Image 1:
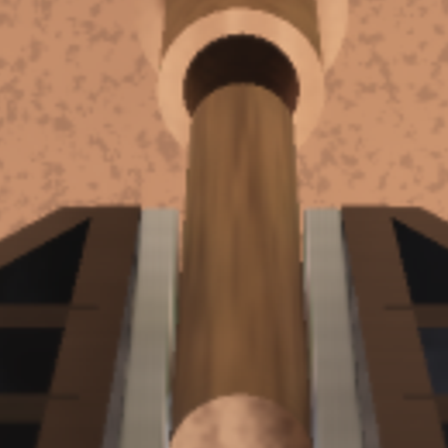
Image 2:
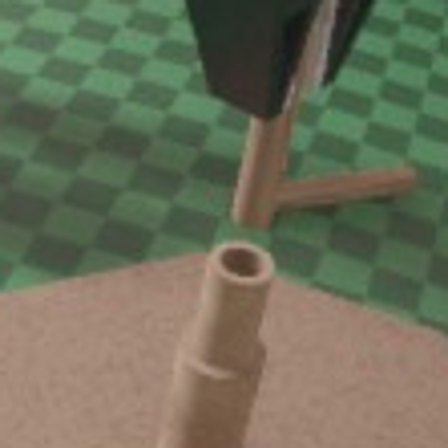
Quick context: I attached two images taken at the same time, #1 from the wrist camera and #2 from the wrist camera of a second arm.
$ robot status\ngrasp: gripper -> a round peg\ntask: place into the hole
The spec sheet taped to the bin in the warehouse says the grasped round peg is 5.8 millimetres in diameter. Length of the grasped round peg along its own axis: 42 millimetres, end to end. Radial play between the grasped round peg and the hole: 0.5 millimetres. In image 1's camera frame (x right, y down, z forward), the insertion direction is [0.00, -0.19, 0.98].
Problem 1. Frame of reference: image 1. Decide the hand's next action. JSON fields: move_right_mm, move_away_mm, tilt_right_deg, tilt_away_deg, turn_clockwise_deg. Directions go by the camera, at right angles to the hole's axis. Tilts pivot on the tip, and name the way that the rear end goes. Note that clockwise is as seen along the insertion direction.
{"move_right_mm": -0.1, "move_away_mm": 0.0, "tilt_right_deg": 0, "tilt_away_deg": 0, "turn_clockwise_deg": 0}
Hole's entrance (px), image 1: [241, 89]
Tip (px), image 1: [242, 134]
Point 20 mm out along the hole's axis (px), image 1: [241, 208]
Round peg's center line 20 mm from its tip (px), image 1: [241, 265]
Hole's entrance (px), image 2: [242, 262]
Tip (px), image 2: [251, 217]
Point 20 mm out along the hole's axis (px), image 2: [266, 149]
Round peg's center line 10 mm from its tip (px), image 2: [264, 160]
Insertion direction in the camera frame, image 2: [-0.05, 0.66, 0.75]
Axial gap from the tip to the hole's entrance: 8 mm
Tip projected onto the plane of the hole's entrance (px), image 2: [241, 262]
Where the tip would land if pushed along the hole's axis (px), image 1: [242, 89]
